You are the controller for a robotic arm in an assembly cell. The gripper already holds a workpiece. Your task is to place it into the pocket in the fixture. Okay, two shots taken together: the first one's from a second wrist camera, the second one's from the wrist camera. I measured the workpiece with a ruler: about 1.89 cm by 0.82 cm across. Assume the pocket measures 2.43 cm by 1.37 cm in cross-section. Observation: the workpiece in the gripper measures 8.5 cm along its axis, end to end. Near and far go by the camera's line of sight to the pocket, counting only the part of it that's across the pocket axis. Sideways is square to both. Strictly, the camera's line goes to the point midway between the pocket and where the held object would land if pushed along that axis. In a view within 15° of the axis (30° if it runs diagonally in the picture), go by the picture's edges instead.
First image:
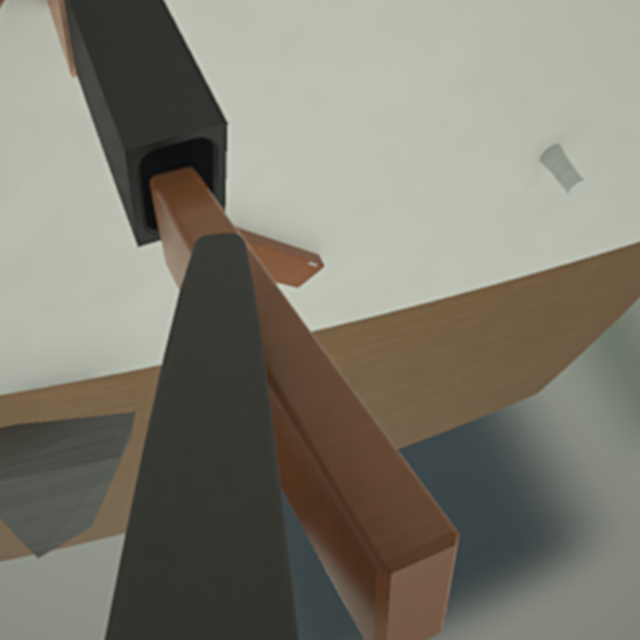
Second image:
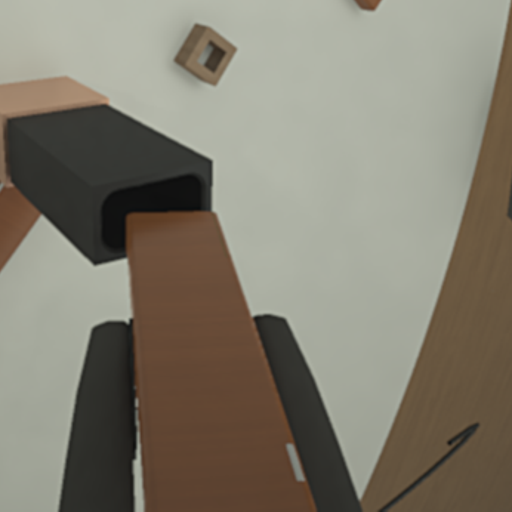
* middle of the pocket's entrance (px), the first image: [179, 189]
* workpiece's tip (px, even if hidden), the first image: [178, 216]
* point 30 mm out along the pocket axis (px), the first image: [239, 326]
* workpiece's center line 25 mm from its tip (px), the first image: [221, 288]
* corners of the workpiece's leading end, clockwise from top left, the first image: [154, 178], [188, 169], [201, 251], [169, 260]
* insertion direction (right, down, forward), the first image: [-0.36, -0.73, 0.58]
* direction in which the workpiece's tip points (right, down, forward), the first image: [-0.32, -0.39, 0.86]
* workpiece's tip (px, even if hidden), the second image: [171, 228]
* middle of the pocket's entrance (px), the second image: [155, 213]
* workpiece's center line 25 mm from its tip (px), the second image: [183, 289]
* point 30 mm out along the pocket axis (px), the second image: [237, 270]
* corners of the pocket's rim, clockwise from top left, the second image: [102, 194], [204, 172], [202, 228], [104, 254]
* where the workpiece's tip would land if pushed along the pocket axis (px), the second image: [159, 219]
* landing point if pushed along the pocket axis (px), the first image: [170, 195]

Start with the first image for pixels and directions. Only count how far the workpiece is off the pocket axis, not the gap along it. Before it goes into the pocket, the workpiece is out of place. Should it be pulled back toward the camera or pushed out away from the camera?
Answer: Pulled back

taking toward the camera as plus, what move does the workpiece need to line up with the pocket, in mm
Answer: +1 mm

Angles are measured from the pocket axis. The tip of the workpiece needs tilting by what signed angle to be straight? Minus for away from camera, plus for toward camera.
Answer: +25°

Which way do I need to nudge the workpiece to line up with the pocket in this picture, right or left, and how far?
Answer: Right, 2 mm

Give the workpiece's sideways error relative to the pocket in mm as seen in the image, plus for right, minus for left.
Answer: -2 mm

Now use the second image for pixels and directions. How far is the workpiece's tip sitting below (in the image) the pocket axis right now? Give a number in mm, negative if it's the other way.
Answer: 1

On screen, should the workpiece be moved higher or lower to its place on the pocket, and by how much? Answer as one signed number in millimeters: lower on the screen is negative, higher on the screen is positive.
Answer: +1 mm
